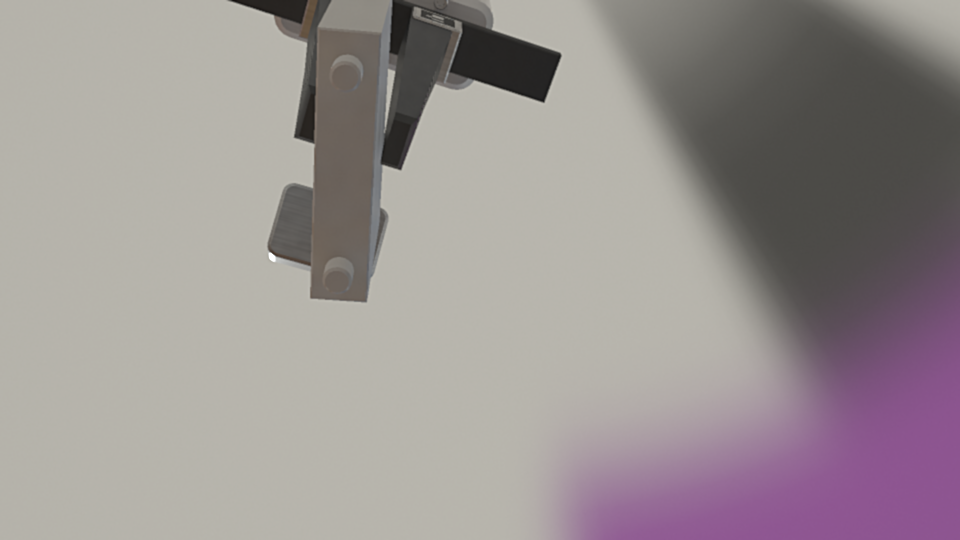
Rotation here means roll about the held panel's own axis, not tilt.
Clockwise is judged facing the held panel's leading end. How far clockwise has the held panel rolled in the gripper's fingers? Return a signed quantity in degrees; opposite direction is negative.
-13.3

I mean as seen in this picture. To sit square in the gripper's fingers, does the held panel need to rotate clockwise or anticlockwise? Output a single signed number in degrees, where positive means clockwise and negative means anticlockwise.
13.3
